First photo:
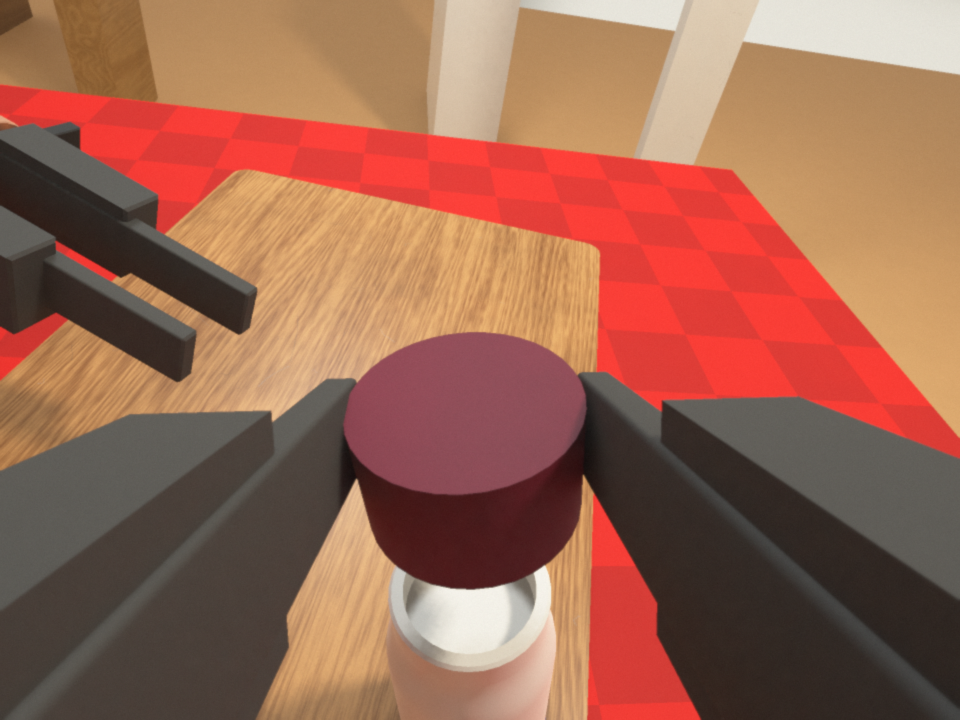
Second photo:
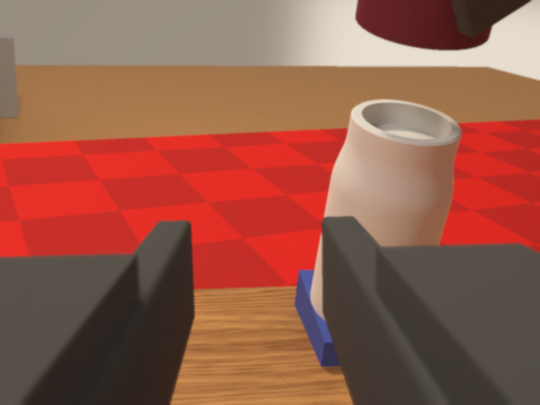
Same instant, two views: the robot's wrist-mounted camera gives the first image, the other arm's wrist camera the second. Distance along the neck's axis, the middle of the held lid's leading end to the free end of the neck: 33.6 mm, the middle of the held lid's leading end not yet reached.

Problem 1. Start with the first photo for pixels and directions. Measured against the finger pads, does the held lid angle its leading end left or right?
Right

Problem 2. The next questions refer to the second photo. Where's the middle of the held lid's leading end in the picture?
[421, 25]

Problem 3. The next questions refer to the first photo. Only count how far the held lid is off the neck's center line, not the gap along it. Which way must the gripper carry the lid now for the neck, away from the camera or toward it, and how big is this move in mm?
Toward the camera, 1.7 mm.

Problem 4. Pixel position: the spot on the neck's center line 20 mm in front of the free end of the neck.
[468, 539]

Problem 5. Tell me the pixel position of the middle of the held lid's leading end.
[474, 495]

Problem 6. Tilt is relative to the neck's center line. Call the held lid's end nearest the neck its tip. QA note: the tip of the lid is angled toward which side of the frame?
Right

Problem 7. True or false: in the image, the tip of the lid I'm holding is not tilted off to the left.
True

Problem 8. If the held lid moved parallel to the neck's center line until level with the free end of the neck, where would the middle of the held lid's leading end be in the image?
[476, 579]

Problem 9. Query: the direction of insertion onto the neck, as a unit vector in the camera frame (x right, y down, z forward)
[0.01, 0.76, 0.65]

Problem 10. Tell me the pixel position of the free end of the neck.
[469, 586]

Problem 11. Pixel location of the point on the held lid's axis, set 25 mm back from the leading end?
[464, 406]

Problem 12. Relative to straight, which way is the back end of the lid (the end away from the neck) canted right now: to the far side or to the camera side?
Far side

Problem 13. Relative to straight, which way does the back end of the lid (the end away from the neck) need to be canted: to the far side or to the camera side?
Camera side

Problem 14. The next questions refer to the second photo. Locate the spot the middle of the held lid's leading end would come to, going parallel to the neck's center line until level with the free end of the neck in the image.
[400, 118]

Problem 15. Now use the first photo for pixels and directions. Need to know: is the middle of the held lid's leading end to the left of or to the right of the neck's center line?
Right

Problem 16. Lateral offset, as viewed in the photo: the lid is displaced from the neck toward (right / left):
Right

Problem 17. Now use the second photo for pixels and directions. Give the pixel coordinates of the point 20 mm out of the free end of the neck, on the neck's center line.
[419, 66]

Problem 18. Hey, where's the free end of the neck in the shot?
[406, 119]

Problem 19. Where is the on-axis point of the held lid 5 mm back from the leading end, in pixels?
[424, 10]

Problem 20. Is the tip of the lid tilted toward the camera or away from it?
away

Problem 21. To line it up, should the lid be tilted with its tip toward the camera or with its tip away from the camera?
Tilt it 5° with its tip toward the camera.
